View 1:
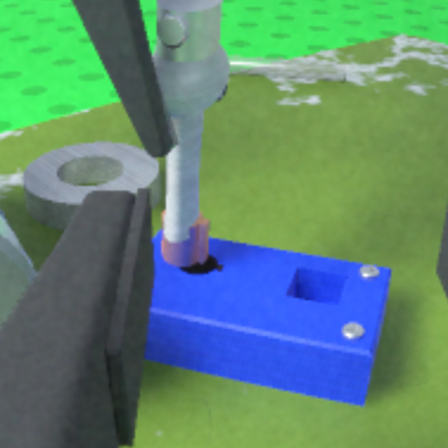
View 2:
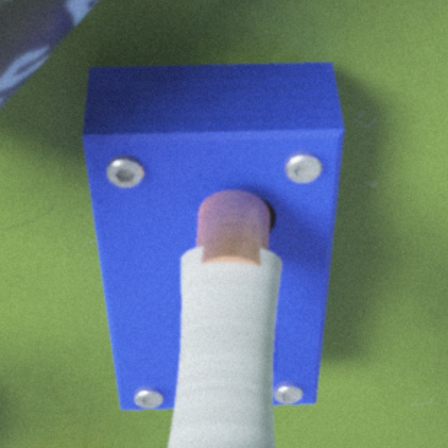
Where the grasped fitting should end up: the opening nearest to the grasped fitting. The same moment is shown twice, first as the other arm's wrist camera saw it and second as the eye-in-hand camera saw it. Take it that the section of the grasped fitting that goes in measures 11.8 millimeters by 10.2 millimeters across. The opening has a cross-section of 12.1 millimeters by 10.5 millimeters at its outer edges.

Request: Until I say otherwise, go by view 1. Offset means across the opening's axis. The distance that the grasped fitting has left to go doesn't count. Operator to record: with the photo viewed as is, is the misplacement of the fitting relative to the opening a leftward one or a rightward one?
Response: Leftward
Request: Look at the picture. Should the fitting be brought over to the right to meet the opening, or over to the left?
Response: right
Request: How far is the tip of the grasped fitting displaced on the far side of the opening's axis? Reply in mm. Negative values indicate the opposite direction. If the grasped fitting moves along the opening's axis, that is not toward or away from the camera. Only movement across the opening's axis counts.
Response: 0.4
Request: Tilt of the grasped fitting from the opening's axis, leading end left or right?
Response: left
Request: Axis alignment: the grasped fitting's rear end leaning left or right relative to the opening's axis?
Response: right
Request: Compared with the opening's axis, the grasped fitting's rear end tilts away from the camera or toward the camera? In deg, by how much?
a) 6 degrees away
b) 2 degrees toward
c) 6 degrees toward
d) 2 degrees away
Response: c
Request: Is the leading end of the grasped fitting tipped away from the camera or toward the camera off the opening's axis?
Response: away
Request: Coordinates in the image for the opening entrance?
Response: x=197, y=263
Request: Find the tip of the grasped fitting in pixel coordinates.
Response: x=181, y=254
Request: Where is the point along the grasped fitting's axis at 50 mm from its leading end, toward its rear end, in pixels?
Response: x=186, y=74
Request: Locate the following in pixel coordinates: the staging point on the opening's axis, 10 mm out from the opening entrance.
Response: x=197, y=230
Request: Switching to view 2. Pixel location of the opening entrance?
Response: x=241, y=219
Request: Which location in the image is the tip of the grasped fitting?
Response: x=234, y=212
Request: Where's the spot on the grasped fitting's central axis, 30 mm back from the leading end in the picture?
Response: x=224, y=393
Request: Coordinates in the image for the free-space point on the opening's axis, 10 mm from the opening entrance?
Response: x=244, y=269
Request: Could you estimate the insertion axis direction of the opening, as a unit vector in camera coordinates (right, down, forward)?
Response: [-0.04, -0.72, 0.70]
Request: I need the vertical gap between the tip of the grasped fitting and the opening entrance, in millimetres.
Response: 2.5 mm
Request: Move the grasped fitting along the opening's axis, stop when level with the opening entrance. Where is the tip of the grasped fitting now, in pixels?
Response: x=233, y=200
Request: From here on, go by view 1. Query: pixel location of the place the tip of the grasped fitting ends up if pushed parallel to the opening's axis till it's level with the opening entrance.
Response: x=181, y=263
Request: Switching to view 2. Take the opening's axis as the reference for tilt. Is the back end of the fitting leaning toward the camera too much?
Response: No
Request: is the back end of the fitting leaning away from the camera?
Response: yes
